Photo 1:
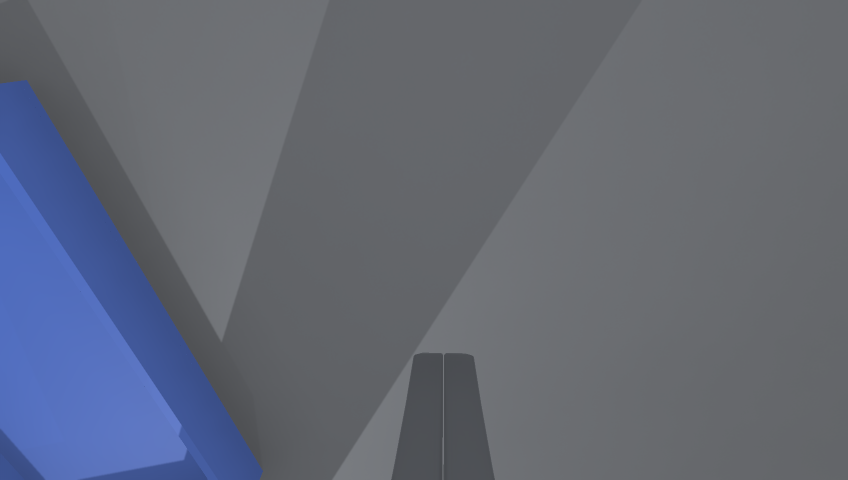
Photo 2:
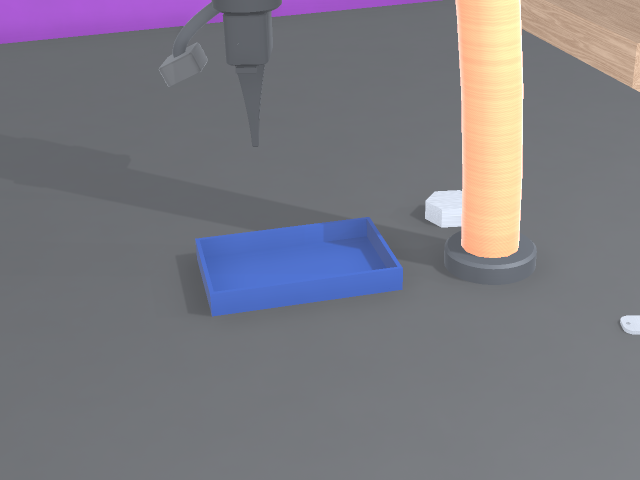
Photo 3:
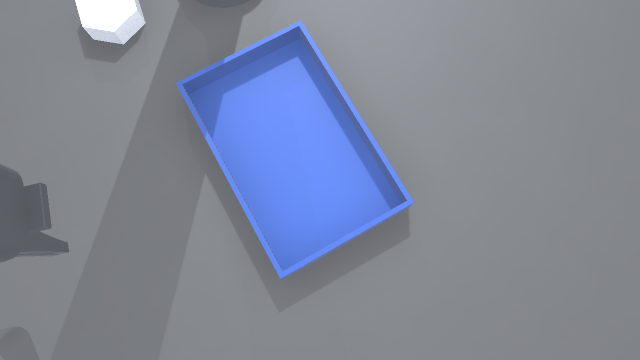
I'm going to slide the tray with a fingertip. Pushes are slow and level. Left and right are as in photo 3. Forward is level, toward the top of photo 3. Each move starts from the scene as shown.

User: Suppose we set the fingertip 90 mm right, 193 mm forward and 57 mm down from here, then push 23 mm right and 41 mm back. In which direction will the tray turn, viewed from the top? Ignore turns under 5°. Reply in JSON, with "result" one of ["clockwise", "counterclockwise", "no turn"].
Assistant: {"result": "no turn"}

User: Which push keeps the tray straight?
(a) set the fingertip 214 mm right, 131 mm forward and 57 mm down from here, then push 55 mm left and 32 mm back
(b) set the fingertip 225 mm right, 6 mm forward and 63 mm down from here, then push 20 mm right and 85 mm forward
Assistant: (a)

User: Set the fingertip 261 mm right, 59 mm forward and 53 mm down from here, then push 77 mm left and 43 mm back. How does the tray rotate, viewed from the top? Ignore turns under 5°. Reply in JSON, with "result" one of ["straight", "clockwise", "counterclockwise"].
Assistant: {"result": "clockwise"}

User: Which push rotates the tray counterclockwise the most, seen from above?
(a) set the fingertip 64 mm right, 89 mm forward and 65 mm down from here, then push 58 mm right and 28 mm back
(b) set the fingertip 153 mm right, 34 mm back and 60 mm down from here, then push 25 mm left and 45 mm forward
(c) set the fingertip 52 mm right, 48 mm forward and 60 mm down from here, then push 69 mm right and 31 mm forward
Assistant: (a)
